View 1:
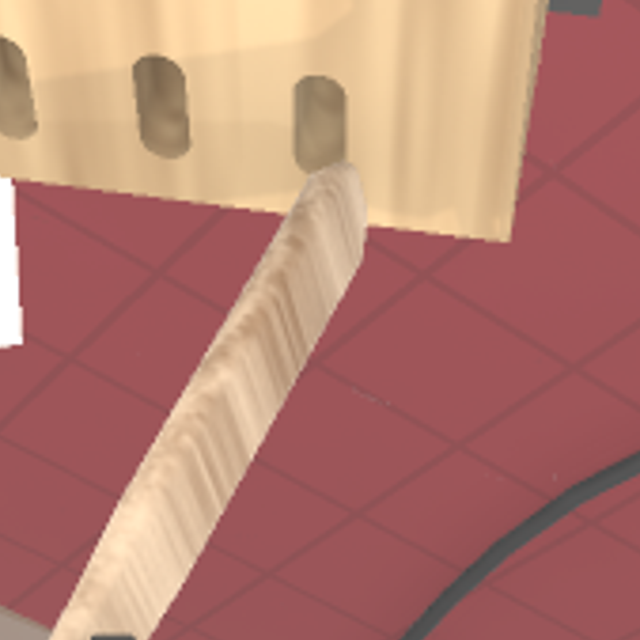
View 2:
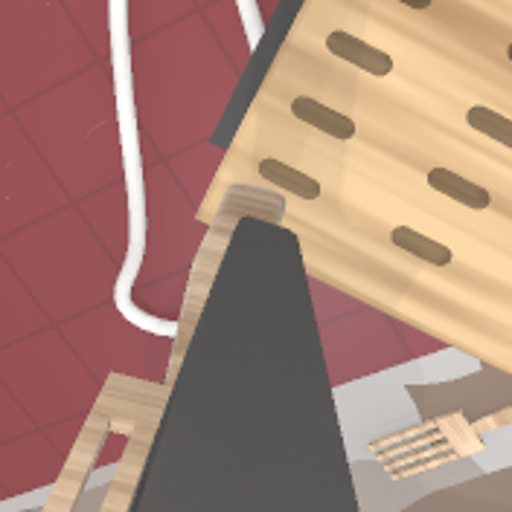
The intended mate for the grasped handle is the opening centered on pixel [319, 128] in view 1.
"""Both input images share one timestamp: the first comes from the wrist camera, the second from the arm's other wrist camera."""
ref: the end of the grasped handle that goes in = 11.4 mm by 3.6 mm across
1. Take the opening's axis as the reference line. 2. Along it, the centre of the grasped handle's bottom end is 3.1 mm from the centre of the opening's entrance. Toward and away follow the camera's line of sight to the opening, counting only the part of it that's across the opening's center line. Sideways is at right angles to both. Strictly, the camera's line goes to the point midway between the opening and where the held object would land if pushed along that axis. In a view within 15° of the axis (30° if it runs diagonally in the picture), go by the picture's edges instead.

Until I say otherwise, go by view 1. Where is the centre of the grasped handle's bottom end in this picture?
(352, 190)

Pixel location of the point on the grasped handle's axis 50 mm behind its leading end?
(113, 610)

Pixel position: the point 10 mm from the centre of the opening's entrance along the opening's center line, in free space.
(301, 209)

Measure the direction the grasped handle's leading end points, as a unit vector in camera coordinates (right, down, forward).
[0.39, -0.80, 0.45]

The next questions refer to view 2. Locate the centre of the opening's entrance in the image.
(289, 179)

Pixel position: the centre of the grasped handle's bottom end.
(258, 191)

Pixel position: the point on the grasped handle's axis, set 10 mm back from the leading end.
(252, 207)

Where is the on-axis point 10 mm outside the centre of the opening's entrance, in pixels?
(278, 204)

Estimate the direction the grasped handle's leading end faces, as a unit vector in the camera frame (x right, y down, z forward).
[-0.04, -0.38, 0.92]

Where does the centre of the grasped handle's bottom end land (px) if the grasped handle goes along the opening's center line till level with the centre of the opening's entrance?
(262, 183)

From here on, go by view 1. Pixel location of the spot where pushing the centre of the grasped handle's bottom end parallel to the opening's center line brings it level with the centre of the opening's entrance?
(358, 165)

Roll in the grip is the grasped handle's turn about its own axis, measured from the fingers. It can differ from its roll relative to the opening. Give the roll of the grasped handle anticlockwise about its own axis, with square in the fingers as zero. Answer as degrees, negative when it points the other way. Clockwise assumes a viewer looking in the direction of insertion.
+13

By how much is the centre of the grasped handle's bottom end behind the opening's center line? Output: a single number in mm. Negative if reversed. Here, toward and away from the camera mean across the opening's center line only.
+3

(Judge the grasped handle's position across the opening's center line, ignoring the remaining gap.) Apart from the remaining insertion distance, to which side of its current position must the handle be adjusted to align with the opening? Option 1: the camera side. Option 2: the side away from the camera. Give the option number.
1

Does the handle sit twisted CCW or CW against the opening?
It sits twisted 13° CCW.

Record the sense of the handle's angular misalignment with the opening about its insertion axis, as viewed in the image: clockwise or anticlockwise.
anticlockwise

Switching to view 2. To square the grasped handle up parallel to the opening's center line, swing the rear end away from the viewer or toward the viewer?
away
